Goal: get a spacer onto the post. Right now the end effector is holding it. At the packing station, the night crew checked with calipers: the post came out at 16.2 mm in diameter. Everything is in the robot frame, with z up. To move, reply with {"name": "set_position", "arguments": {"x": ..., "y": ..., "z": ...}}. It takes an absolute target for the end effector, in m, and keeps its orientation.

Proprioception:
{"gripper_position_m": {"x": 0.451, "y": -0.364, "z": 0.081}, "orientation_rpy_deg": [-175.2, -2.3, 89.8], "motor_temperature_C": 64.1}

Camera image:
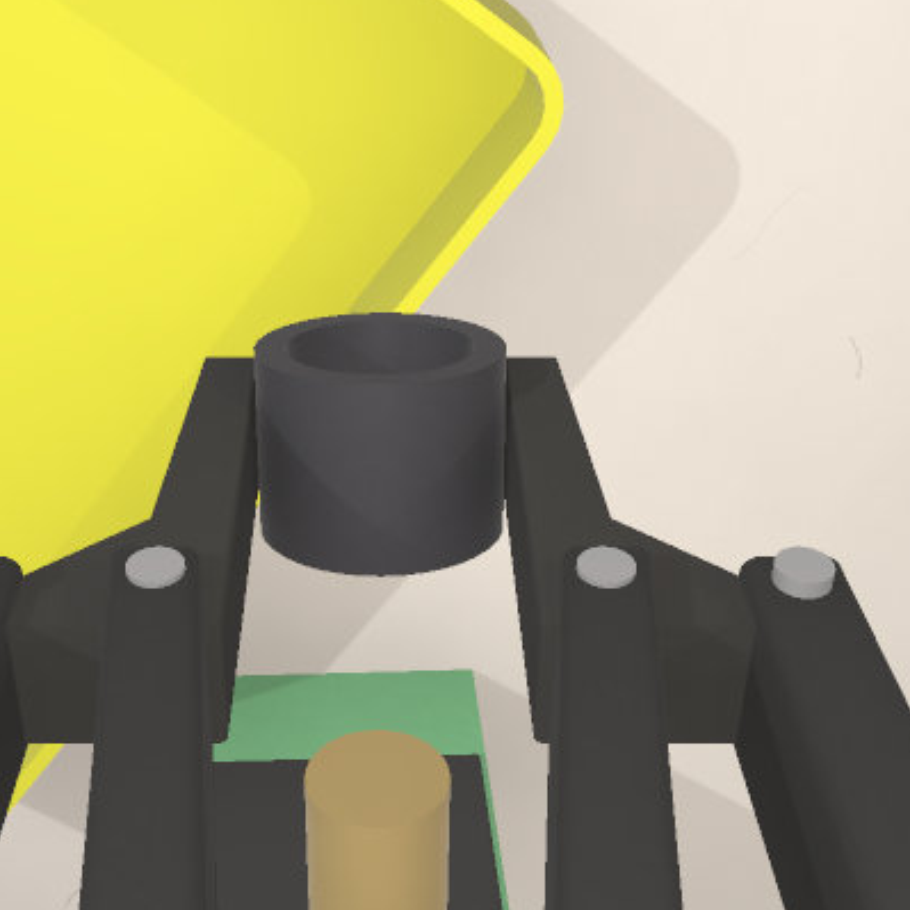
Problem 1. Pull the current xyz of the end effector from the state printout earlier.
{"x": 0.451, "y": -0.364, "z": 0.081}
